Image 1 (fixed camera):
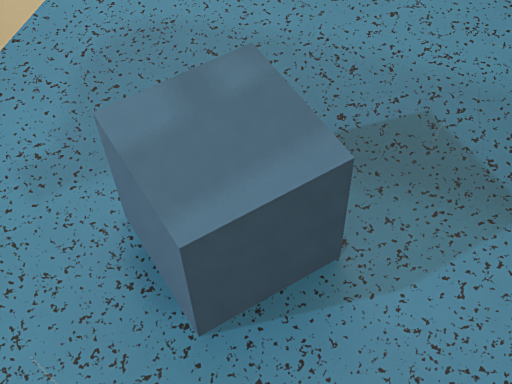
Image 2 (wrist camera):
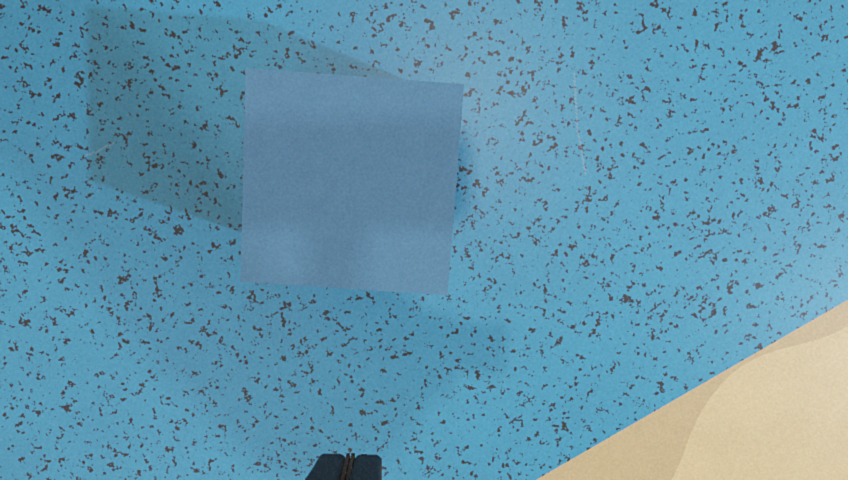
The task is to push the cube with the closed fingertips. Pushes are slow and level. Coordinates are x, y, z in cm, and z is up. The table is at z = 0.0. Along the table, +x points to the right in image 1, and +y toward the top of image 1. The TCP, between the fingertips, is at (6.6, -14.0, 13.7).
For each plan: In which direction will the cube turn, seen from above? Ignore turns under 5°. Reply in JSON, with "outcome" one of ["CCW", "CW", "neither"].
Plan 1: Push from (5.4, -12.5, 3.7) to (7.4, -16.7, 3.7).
{"outcome": "CCW"}
